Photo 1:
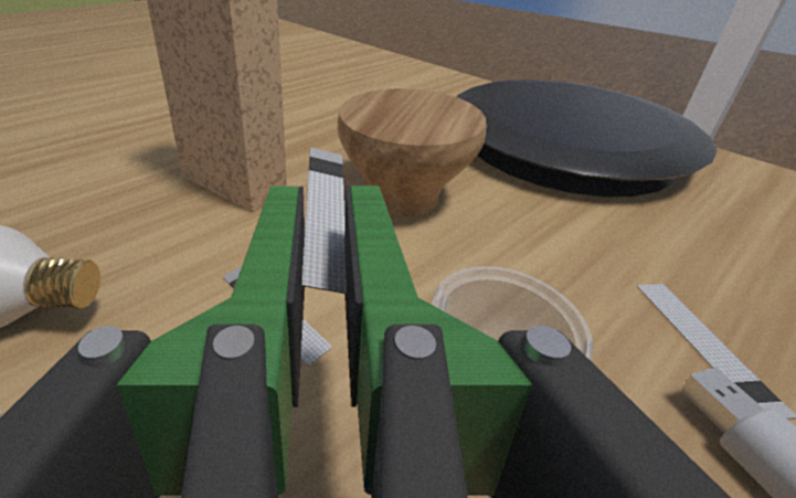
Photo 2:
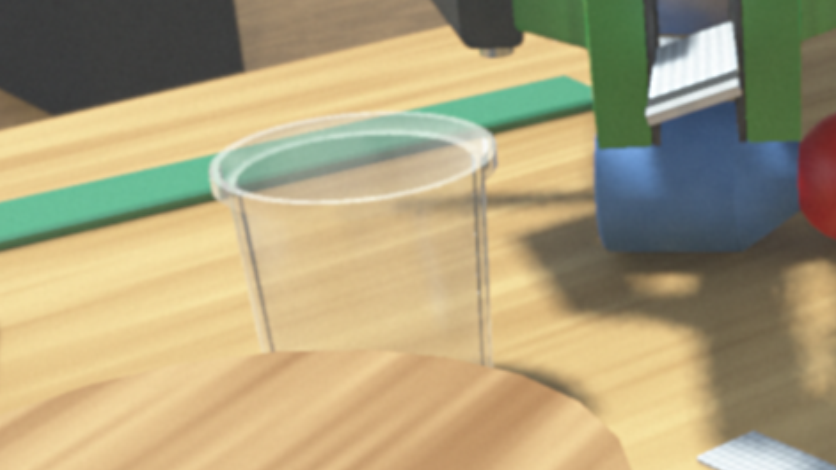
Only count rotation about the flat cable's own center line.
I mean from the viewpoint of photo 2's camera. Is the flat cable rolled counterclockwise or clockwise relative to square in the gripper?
counterclockwise
